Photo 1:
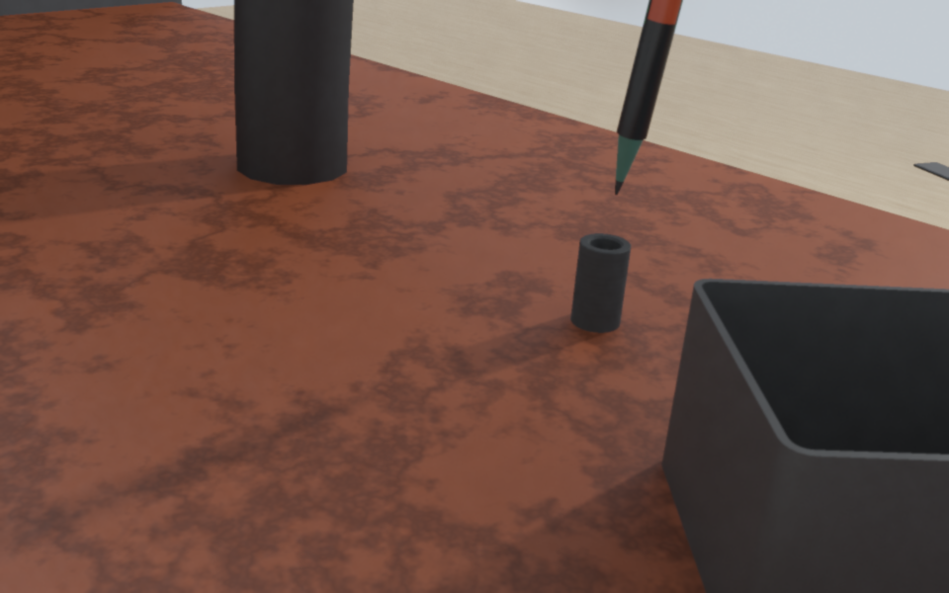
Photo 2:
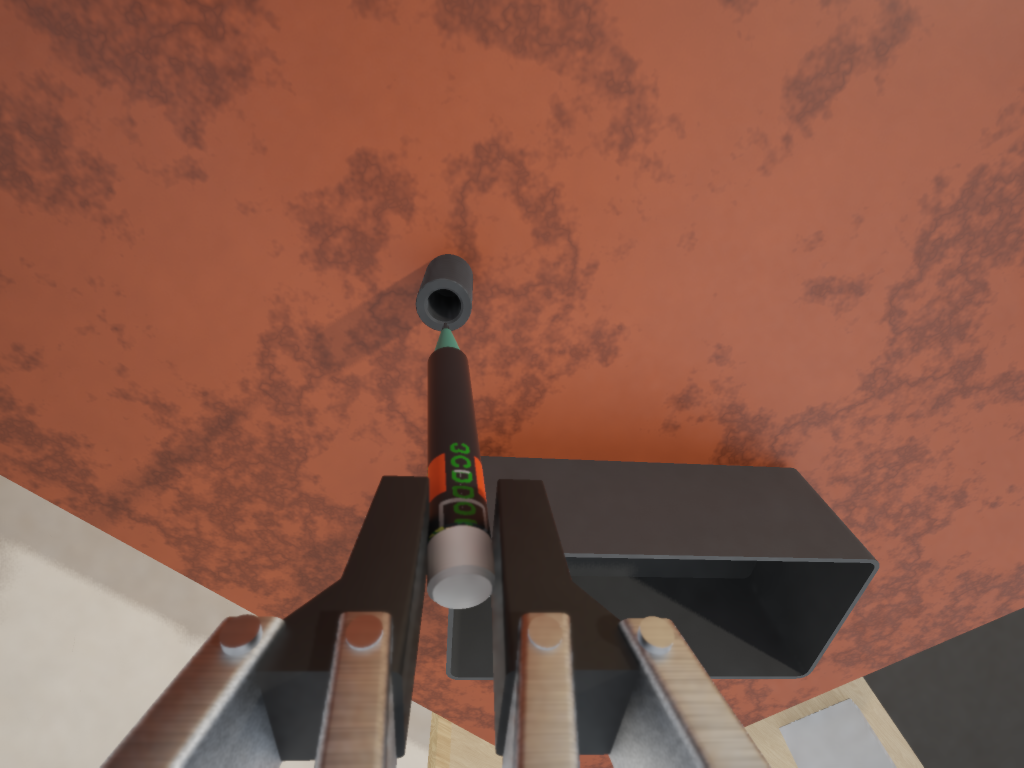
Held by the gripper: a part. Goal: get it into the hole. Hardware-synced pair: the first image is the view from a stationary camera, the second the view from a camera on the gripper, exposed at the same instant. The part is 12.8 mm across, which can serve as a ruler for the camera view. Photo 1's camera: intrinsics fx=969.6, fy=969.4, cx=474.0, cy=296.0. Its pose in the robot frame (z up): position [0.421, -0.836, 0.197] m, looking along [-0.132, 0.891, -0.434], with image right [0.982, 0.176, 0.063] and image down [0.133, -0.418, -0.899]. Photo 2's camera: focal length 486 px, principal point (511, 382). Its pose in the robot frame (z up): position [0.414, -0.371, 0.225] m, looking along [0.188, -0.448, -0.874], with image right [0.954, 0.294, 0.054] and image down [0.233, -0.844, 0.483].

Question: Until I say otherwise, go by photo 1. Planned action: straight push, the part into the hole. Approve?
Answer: No. Swing the part's rear end 6° left and 4° away from the camera, pivoting on its leading end. Shift the part 1.7 mm left and 1.6 mm toward the camera. Then guide it straight in.
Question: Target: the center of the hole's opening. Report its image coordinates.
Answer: (605, 242)
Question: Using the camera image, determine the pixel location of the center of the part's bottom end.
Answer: (616, 194)
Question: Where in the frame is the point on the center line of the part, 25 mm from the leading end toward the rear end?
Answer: (630, 139)
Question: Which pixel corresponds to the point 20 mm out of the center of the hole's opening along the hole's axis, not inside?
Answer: (611, 199)
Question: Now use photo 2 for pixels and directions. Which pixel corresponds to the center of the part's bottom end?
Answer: (445, 324)
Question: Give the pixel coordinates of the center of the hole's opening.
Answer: (443, 306)
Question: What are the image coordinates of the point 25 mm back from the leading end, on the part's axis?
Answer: (447, 360)
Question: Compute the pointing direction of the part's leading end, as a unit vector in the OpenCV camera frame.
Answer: [-0.14, -0.56, 0.82]
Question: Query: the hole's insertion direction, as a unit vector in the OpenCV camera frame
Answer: [-0.05, -0.48, 0.87]
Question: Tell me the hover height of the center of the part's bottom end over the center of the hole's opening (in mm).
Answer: 21.8 mm
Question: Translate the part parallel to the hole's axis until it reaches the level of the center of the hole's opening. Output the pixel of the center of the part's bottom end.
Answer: (449, 303)
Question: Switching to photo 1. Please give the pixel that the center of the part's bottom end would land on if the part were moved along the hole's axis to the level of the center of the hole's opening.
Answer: (609, 241)
